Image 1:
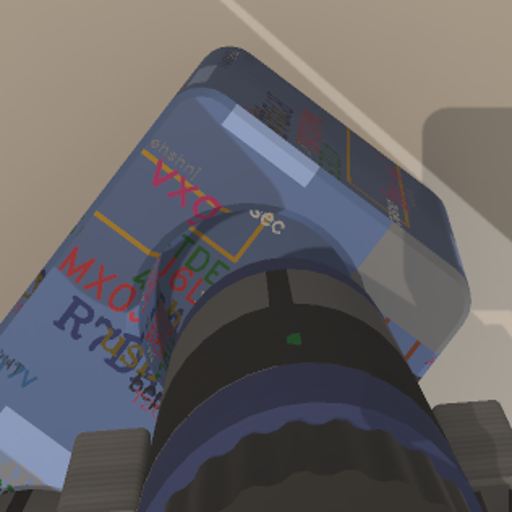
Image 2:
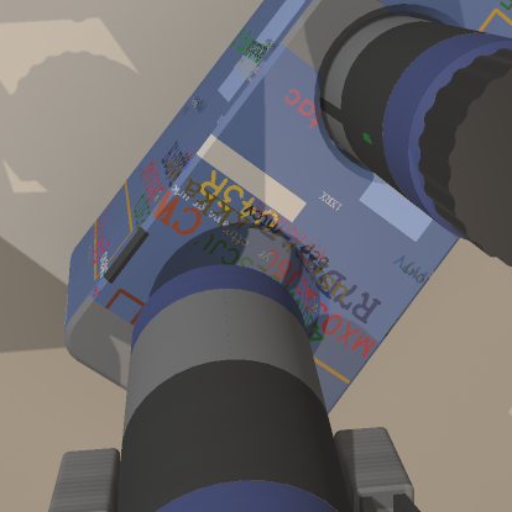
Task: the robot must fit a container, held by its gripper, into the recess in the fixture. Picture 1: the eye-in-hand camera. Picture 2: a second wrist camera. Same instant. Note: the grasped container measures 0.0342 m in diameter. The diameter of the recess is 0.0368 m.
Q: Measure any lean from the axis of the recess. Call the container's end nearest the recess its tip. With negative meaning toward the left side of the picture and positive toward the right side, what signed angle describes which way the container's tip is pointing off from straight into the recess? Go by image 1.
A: -4°

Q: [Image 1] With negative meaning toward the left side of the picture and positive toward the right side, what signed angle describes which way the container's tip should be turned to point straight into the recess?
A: +4°

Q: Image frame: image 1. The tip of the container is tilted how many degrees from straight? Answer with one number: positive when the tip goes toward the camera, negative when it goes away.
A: -9°

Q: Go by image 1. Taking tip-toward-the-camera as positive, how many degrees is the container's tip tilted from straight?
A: -9 degrees
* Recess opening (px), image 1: [248, 323]
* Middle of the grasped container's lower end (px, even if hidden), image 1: [283, 369]
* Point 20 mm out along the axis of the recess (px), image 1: [236, 377]
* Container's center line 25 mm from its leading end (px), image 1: [290, 425]
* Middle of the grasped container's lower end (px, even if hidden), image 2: [219, 337]
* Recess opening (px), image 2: [240, 312]
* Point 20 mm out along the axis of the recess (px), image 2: [256, 354]
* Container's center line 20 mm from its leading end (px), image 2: [224, 401]
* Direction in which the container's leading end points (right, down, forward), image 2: [-0.12, -0.27, 0.95]
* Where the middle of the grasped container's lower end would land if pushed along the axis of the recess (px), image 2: [210, 308]
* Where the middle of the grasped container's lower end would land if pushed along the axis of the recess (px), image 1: [287, 332]

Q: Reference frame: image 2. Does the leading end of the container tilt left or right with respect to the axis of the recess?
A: Right

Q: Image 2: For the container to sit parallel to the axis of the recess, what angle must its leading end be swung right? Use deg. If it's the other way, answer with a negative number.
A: -8
